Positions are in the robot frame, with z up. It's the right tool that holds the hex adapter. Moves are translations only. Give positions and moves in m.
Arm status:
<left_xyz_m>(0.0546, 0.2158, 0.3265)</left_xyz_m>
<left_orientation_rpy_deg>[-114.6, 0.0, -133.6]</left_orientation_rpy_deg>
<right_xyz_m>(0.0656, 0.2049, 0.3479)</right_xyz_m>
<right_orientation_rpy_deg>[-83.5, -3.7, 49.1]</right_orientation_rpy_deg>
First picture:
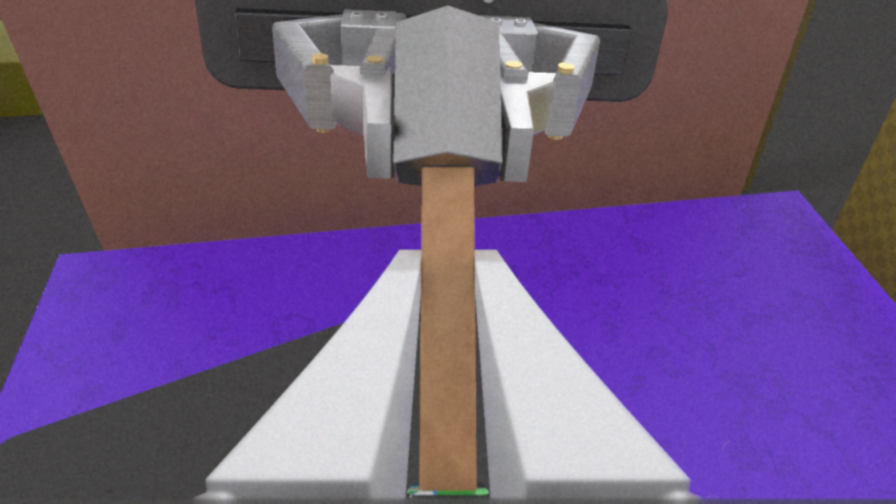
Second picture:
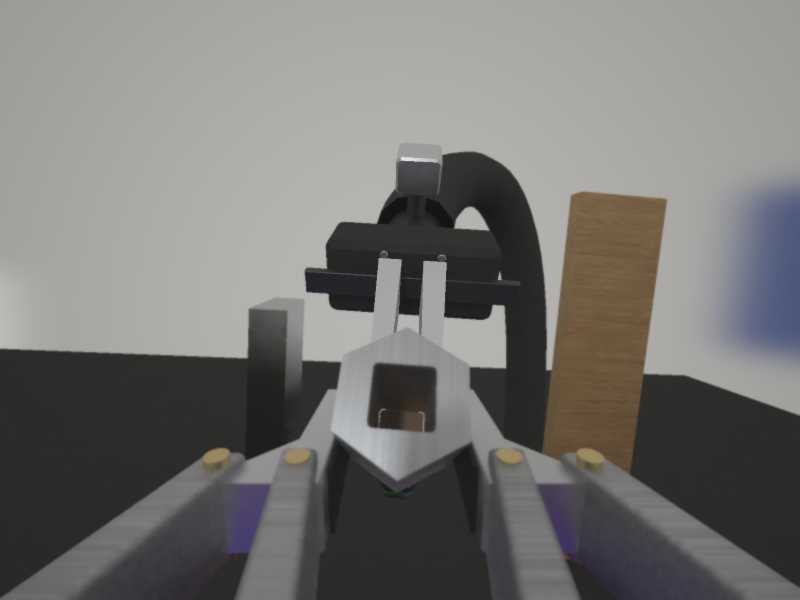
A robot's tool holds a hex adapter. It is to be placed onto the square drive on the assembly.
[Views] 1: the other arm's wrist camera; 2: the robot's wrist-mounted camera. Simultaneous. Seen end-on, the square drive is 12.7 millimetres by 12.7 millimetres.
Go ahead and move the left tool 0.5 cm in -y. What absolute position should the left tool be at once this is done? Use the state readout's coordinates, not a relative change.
(0.0546, 0.2108, 0.3265)
